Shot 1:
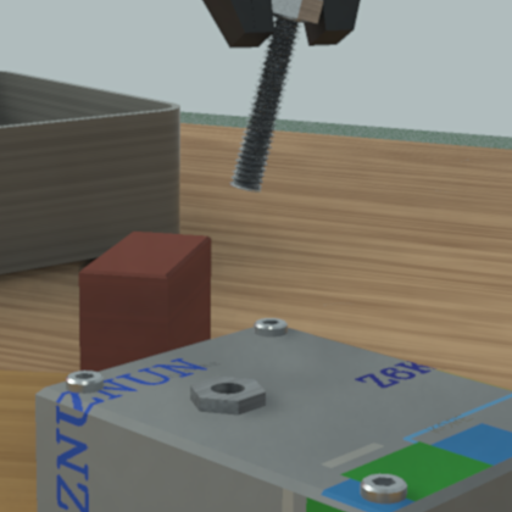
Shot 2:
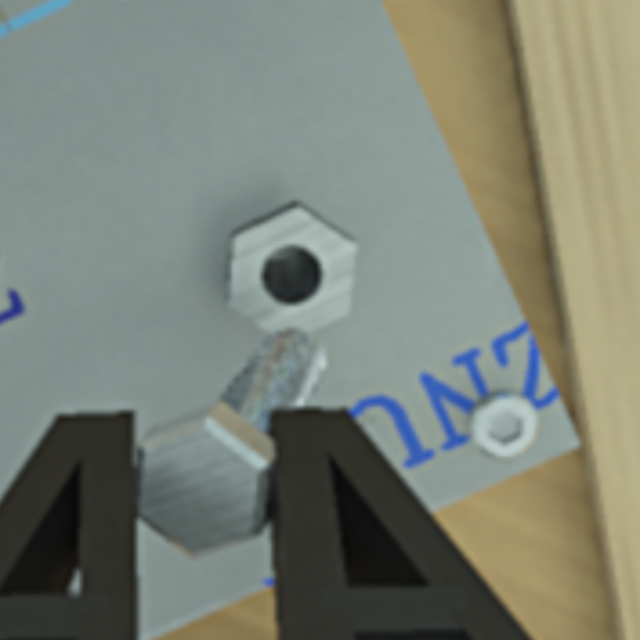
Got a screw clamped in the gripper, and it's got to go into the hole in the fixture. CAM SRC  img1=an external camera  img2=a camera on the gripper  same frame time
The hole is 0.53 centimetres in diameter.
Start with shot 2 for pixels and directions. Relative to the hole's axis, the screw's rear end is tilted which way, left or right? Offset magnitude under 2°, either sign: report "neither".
Left
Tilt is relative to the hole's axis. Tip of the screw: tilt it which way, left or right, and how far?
14° to the left
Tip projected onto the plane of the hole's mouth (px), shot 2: [266, 264]
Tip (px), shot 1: [245, 188]
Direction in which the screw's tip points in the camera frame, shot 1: [-0.25, 0.97, 0.08]
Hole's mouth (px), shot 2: [291, 275]
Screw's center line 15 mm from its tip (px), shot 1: [269, 91]
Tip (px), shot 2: [292, 359]
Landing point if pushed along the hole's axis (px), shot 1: [243, 388]
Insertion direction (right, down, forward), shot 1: [-0.01, 0.98, 0.18]
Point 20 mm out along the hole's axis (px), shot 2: [310, 333]
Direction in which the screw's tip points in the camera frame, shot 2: [0.23, -0.28, 0.93]
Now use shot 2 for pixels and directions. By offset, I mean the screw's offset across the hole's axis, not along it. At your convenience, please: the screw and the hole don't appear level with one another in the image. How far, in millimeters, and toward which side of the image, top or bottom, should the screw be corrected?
Toward the bottom, 1 mm
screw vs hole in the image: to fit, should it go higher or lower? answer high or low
low
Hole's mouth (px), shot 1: [227, 388]
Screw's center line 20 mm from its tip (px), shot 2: [234, 440]
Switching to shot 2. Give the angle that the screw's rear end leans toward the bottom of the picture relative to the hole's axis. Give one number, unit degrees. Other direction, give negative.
0
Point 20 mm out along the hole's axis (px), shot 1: [228, 261]
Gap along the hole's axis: 31 mm
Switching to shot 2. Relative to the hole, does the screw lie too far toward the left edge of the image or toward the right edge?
It lies too far toward the left edge.
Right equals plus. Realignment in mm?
2 mm
